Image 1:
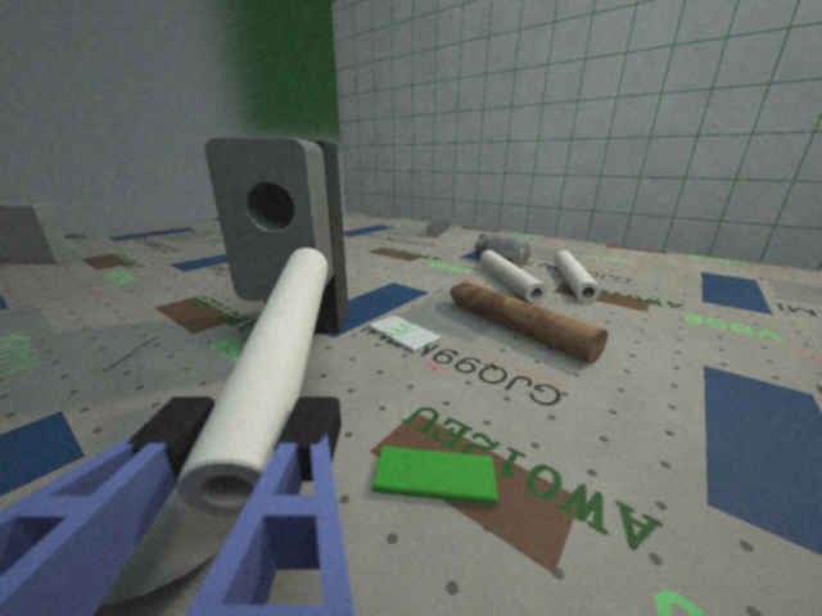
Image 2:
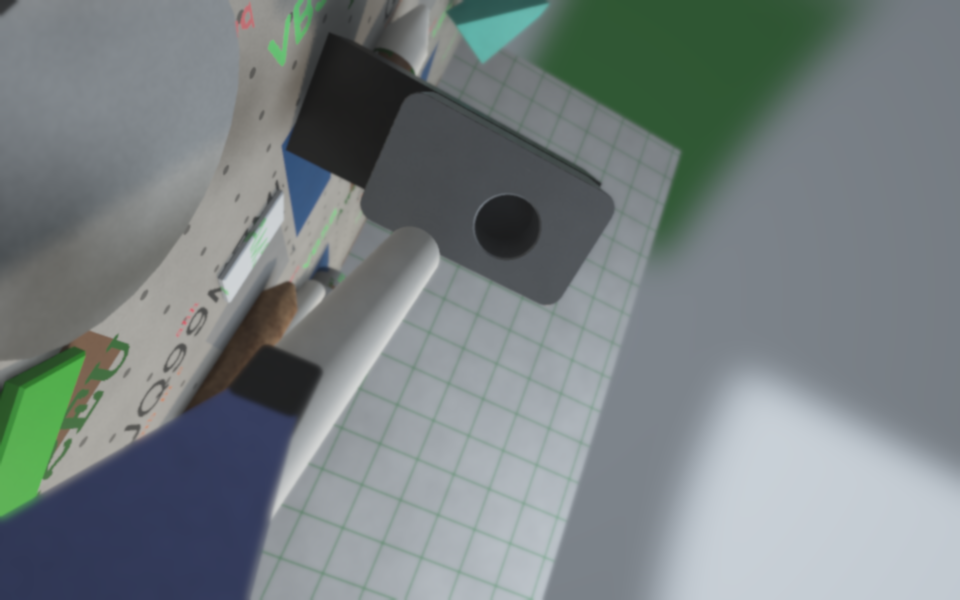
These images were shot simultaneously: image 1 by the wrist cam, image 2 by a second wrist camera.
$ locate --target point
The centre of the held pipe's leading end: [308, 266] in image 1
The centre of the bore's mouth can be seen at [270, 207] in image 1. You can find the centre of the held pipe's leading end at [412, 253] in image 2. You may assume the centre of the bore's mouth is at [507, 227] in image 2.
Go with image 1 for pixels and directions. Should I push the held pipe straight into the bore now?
No. Swing the held pipe's tail end 6.3° left and 6.9° up in the image, pivoting on its tip. Move the held pipe 16.5 mm left and 22.2 mm up in the image. Then guide it straight in.
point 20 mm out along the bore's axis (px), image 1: [249, 214]
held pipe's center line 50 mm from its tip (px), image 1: [283, 333]
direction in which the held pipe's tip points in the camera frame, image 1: [-0.12, -0.50, 0.86]
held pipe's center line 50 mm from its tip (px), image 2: [339, 340]
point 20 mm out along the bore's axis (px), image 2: [510, 246]
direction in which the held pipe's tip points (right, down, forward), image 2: [0.16, -0.41, 0.90]
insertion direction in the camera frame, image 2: [0.00, -0.37, 0.93]
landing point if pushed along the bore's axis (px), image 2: [417, 241]
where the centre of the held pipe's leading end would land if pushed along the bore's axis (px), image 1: [315, 258]

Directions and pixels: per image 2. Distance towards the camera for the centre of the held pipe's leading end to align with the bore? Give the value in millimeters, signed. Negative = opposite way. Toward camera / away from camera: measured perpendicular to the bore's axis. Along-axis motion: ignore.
8.6

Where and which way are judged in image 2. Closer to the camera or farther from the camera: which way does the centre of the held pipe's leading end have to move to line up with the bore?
closer
